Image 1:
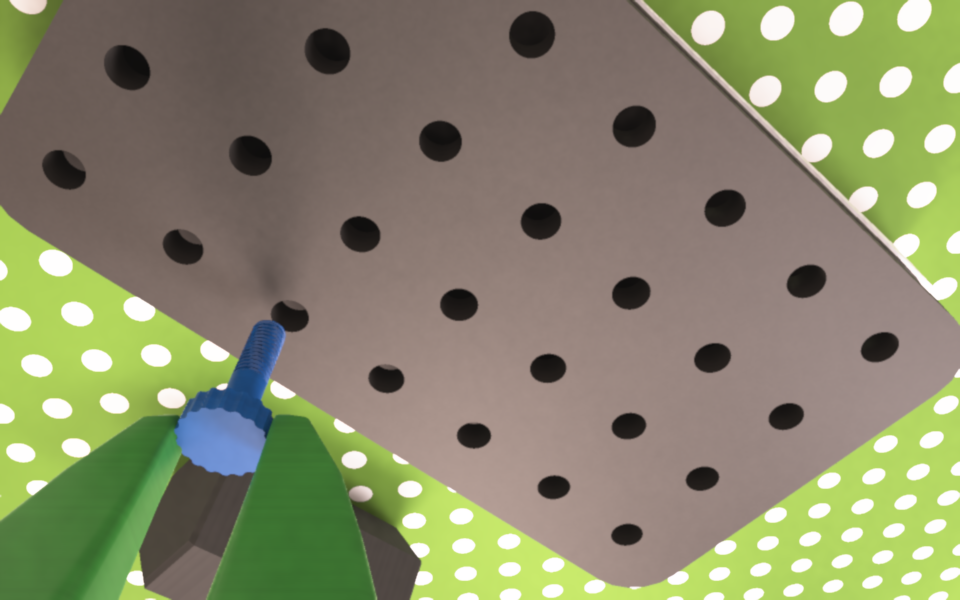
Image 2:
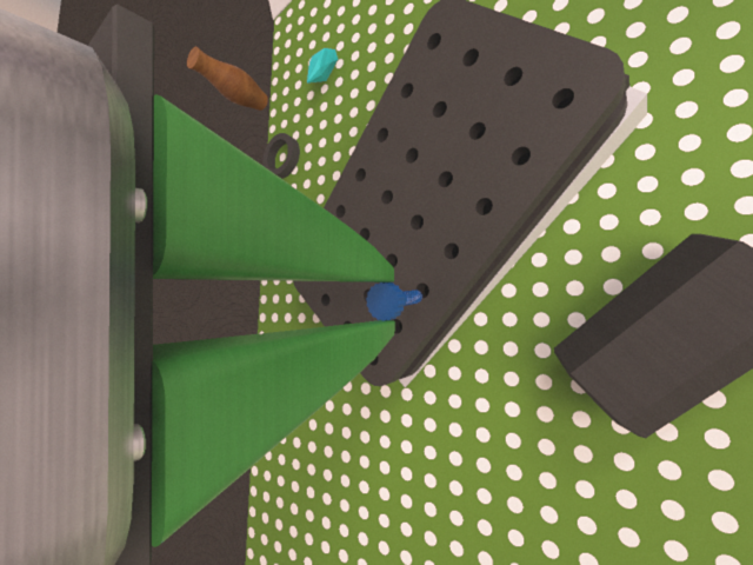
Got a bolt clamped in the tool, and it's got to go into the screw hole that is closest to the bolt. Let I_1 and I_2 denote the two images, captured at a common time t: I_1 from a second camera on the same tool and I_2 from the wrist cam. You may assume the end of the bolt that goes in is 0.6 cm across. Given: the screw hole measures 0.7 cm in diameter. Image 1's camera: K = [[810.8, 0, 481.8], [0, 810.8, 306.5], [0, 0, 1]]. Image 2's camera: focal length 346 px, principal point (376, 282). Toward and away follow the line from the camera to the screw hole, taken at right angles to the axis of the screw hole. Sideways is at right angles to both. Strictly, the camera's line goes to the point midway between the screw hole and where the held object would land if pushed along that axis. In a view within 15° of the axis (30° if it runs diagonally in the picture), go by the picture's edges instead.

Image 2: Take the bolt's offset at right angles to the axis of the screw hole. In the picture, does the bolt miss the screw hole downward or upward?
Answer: It misses downward in the picture.
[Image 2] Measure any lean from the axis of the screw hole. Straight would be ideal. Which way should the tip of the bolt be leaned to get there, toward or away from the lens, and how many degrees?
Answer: Toward the lens, 4°
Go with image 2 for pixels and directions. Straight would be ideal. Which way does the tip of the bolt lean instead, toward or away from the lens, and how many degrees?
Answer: Away from the lens, 4°
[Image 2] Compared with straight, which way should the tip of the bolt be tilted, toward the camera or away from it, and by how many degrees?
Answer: Toward the camera, 4°
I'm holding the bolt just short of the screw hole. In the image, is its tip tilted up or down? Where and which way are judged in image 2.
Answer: Up
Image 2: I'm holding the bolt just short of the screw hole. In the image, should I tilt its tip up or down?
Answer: Down
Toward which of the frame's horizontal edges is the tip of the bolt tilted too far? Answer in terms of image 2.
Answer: Toward the top edge
